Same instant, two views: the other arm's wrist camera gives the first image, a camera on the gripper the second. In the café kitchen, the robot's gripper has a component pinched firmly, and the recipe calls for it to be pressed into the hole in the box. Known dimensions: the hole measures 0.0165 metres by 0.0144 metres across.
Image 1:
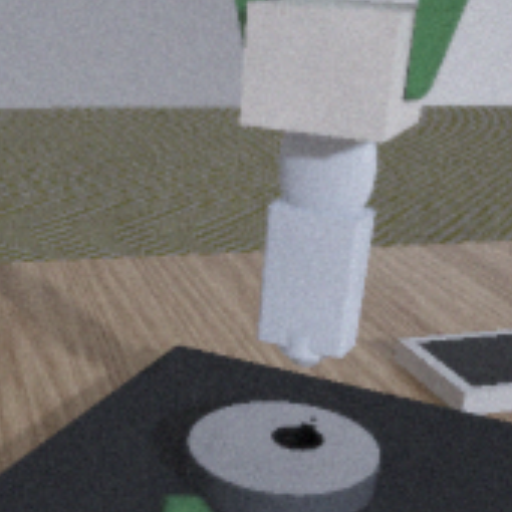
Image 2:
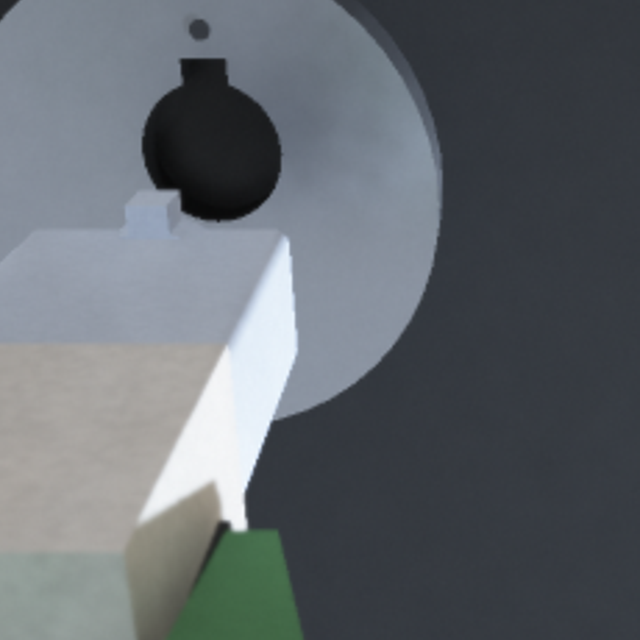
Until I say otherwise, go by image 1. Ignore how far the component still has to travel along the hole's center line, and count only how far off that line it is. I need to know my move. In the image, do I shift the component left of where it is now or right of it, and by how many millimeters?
Right of it, 0.8 mm

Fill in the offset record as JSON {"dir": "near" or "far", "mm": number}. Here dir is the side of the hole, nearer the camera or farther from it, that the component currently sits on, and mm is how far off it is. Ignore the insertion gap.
{"dir": "near", "mm": 5.6}
